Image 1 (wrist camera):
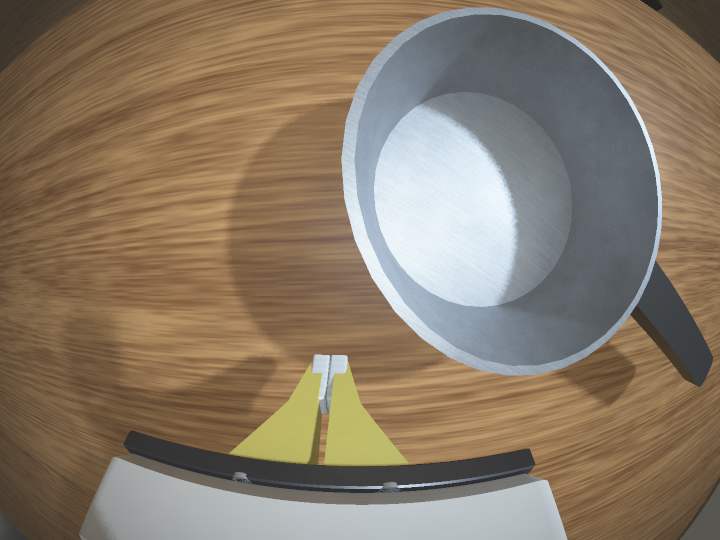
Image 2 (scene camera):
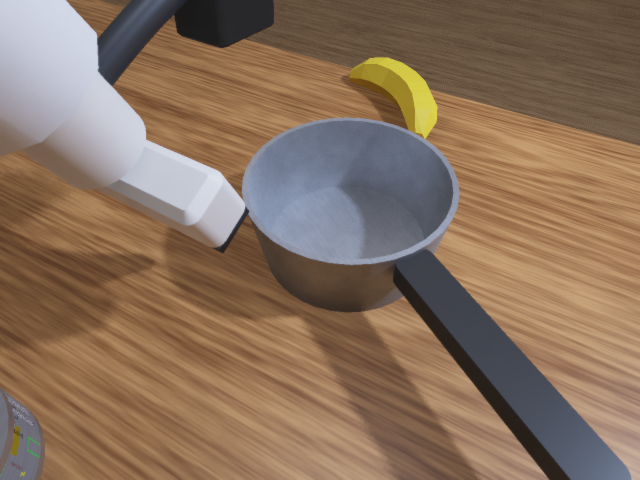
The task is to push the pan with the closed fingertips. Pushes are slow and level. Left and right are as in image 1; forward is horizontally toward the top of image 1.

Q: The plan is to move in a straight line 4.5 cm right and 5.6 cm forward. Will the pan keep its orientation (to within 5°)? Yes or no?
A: No

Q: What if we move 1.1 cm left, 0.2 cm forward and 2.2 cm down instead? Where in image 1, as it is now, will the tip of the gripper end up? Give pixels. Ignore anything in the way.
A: [309, 336]

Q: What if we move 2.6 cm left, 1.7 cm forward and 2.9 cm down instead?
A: [278, 299]

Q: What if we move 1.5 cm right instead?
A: [373, 362]

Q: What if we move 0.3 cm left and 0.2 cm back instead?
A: [323, 367]

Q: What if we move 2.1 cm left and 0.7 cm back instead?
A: [277, 377]
